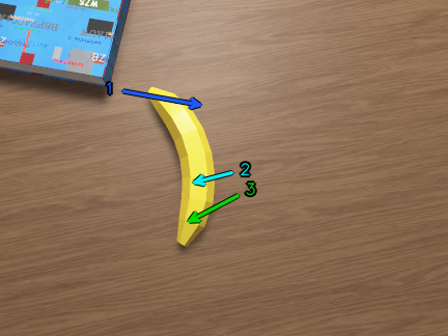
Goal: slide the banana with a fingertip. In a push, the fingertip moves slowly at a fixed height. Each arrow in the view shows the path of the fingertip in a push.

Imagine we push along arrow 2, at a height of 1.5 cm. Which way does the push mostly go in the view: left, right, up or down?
left

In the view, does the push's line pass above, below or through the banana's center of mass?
Below it

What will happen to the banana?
It slides, and turns clockwise by about 20° (seen from above).
